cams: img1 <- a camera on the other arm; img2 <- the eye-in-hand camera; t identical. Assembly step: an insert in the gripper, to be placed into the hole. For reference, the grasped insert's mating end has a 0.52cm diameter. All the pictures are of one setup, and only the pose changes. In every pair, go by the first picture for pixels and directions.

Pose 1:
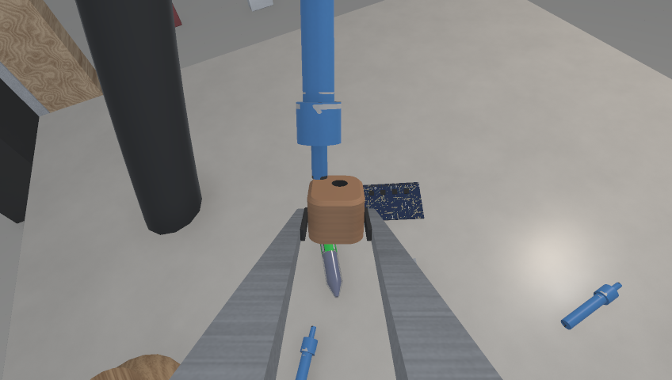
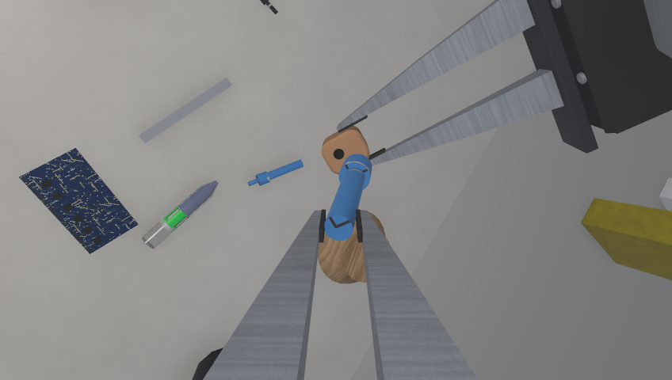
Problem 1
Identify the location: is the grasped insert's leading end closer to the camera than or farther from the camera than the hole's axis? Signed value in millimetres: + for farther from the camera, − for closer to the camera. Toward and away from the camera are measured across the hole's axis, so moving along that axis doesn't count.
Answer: -8
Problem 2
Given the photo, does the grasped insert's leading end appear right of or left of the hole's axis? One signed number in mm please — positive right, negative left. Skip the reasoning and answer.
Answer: -7
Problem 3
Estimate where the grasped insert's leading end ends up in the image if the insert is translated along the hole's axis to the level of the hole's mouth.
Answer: (320, 193)

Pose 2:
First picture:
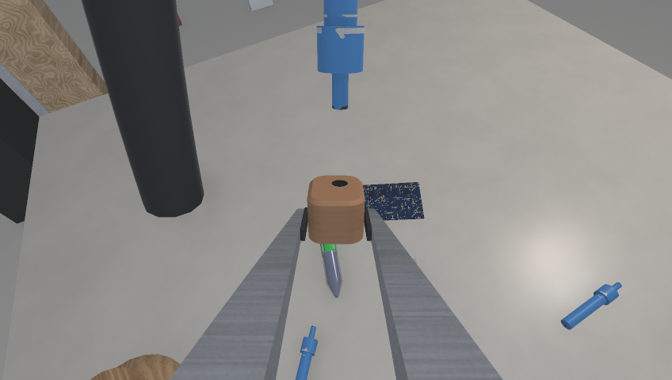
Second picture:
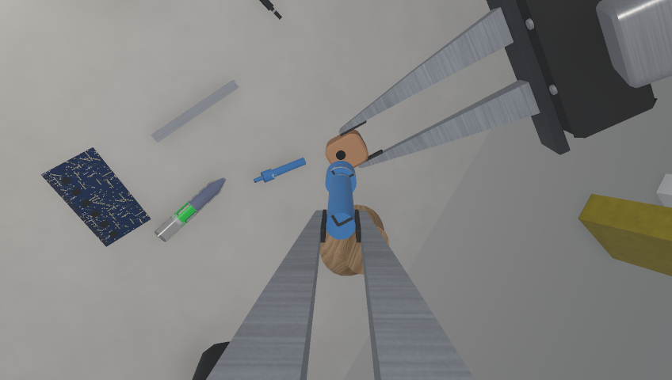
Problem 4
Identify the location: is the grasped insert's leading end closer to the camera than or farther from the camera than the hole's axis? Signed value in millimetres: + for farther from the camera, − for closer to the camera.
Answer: 0
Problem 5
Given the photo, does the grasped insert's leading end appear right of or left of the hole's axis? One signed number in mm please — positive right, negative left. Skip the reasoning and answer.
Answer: 0
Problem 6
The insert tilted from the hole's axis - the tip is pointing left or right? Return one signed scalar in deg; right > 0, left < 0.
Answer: 0
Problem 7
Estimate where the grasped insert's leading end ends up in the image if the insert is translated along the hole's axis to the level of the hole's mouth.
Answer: (339, 183)

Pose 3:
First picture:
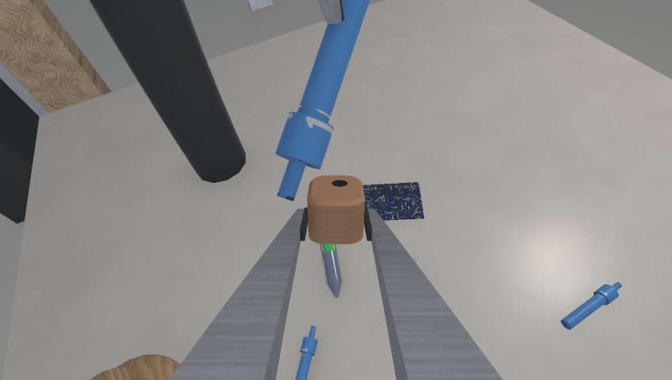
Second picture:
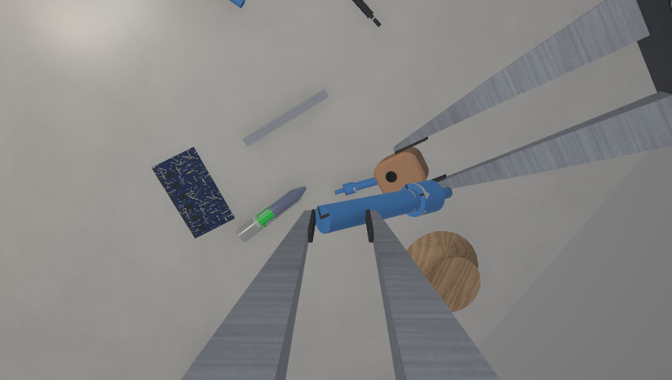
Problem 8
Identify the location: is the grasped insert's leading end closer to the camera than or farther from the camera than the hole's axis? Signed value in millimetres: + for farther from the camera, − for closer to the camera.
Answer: -21
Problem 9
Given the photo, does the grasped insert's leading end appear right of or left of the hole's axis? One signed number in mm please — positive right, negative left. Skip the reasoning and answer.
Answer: -18
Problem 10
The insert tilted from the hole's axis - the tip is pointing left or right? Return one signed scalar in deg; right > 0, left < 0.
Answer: -20
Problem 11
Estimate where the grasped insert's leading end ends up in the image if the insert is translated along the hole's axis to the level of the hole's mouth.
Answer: (286, 213)
